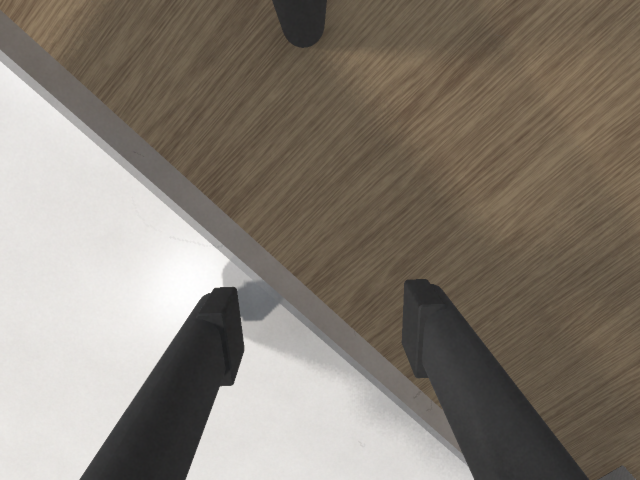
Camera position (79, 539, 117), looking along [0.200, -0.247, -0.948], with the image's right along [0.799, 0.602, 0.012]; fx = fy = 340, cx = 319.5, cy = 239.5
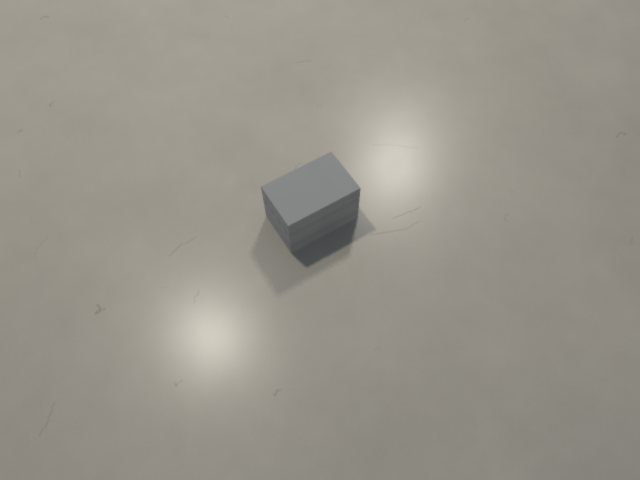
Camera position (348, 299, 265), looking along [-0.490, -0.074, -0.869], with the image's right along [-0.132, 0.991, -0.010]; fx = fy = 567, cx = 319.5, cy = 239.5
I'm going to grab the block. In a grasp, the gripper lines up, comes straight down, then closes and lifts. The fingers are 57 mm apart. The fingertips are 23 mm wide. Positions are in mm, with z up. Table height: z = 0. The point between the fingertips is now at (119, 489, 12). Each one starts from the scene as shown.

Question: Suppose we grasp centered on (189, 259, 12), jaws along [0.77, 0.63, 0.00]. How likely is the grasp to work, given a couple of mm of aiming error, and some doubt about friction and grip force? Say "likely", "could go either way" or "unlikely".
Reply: likely

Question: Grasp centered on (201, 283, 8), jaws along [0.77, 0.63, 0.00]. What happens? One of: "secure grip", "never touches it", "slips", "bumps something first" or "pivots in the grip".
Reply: bumps something first

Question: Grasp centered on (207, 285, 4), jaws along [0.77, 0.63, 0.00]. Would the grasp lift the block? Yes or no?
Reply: No

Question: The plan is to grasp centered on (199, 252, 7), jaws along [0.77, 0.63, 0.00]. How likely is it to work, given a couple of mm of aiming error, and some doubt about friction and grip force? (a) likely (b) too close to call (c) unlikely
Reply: a

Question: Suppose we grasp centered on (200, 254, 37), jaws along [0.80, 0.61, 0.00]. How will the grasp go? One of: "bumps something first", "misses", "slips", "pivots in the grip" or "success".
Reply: misses

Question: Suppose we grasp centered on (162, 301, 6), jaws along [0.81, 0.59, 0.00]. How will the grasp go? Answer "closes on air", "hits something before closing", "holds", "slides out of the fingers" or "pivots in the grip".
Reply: closes on air

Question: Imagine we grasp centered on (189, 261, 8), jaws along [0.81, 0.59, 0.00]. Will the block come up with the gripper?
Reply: Yes.

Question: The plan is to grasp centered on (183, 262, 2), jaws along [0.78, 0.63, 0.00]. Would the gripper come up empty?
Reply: No

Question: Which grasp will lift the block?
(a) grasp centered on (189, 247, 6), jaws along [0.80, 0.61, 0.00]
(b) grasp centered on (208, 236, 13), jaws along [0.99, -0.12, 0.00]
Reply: (a)
